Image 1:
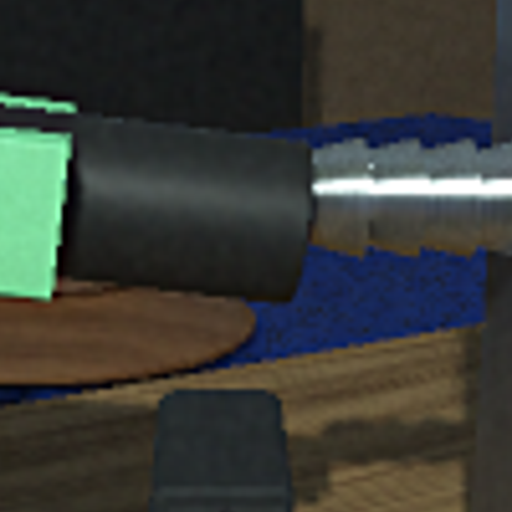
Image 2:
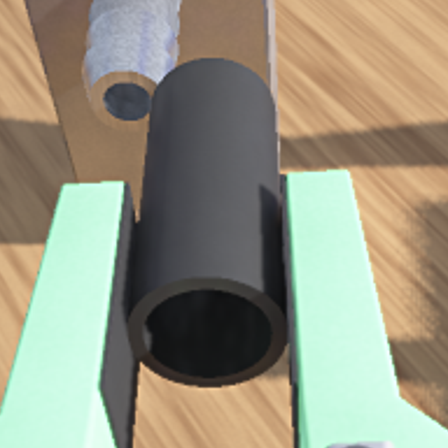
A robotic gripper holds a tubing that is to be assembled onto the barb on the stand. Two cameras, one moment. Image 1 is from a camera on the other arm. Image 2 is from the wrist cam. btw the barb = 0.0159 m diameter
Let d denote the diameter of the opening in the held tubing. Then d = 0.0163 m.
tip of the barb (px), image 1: (309, 197)
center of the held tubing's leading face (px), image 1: (298, 223)
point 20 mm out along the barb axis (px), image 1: (157, 196)
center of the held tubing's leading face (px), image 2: (213, 113)
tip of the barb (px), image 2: (127, 101)
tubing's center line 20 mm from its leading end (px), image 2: (211, 189)
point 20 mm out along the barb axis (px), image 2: (120, 188)
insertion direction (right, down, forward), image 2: [-0.03, -0.82, 0.57]
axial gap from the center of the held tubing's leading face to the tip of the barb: 3.1 mm
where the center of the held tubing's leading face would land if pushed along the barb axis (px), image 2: (213, 101)
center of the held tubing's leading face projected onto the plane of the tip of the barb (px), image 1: (322, 223)
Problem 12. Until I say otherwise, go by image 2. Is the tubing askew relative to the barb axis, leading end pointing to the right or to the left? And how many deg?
1° right
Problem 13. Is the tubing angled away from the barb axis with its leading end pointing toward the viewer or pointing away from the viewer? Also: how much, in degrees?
7° away
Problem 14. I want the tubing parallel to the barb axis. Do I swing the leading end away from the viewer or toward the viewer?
toward
